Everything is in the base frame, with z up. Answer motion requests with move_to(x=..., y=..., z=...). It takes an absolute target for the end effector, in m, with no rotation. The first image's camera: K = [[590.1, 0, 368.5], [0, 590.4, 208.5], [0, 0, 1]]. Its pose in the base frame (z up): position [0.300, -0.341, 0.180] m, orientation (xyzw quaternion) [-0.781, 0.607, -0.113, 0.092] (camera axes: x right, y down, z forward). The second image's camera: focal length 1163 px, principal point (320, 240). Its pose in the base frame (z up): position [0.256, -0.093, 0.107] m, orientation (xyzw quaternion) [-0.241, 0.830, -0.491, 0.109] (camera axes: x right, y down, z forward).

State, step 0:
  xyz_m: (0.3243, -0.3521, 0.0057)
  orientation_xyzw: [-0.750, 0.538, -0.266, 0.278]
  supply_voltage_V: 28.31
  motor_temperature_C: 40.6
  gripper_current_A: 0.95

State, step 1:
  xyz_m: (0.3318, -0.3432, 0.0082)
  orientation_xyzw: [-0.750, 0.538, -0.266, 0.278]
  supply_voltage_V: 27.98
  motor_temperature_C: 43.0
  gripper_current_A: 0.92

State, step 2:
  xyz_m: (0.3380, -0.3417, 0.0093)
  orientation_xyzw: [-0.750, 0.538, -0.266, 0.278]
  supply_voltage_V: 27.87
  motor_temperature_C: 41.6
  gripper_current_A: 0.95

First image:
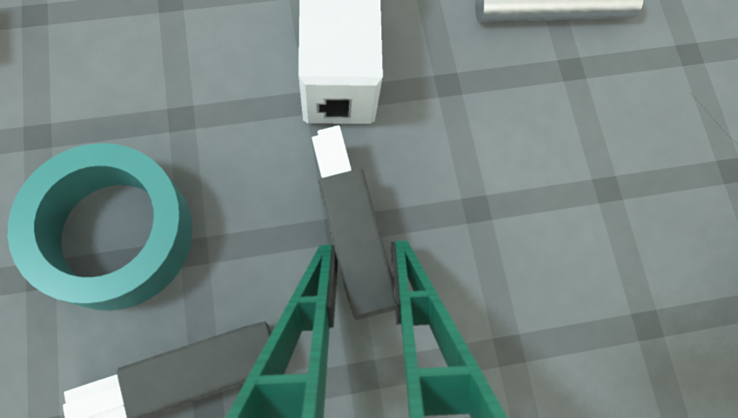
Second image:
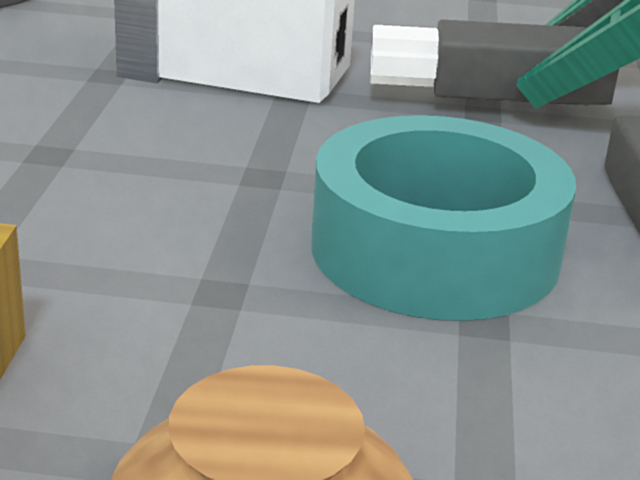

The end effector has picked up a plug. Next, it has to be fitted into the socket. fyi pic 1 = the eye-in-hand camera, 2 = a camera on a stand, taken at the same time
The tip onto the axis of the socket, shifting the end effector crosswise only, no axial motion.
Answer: move_to(x=0.3386, y=-0.3439, z=0.0118)
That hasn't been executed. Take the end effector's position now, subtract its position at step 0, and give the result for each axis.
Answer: (0.0137, 0.0104, 0.0036)
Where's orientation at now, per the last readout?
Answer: [-0.750, 0.538, -0.266, 0.278]
